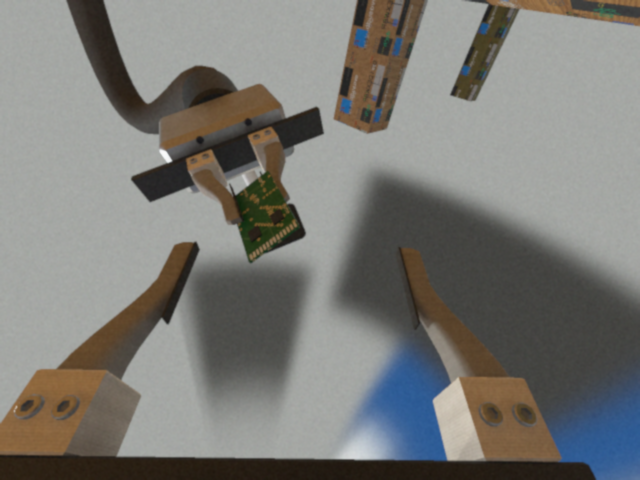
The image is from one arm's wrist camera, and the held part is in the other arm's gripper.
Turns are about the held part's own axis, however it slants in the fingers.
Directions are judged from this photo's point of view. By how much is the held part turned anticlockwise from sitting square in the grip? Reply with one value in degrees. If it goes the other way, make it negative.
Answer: 17.6

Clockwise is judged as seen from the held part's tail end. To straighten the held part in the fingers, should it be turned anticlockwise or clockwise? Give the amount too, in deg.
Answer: Anticlockwise, 17.6°

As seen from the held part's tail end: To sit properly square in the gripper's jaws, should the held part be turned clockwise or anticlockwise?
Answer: Anticlockwise
